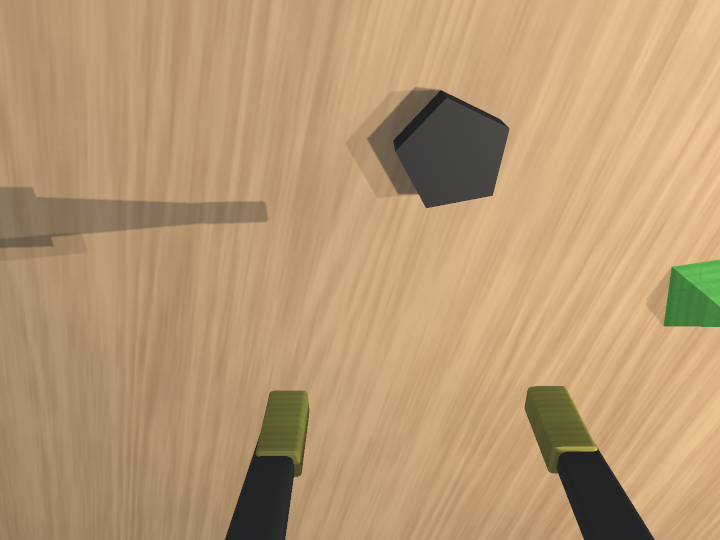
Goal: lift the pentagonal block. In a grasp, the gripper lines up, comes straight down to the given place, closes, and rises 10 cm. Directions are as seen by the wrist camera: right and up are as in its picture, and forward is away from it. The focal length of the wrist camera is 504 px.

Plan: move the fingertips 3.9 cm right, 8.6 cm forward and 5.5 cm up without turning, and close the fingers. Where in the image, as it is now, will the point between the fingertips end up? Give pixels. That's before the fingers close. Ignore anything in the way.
(490, 202)

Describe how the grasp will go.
A finger hits the pentagonal block on the way in.

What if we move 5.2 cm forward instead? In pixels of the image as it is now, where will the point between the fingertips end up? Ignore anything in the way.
(398, 358)

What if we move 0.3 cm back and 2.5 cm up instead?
(417, 288)

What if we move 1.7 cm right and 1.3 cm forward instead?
(479, 386)

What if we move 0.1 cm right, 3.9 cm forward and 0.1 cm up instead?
(405, 363)

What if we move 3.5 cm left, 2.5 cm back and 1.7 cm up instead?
(228, 337)

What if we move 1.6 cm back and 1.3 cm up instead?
(426, 354)
